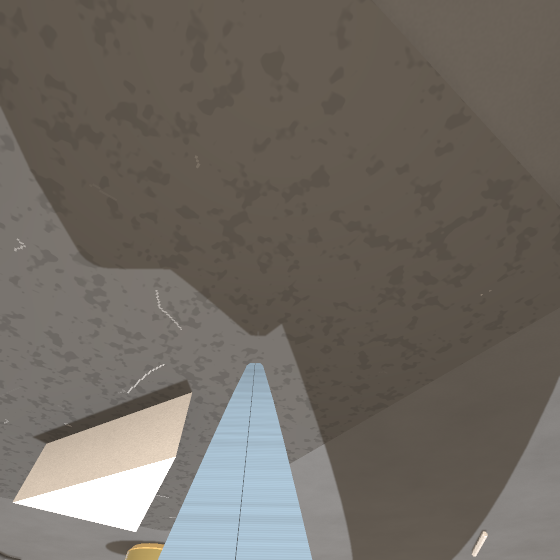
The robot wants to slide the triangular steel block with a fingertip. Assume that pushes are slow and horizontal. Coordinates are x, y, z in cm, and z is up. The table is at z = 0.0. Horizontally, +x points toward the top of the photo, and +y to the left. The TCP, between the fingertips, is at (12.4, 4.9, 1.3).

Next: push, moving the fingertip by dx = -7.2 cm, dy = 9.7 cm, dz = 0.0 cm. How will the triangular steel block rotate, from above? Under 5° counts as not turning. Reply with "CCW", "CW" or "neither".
neither

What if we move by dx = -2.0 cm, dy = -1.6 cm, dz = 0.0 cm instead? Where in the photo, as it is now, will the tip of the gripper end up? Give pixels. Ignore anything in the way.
(294, 395)

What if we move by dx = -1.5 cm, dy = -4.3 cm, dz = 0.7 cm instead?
(362, 404)
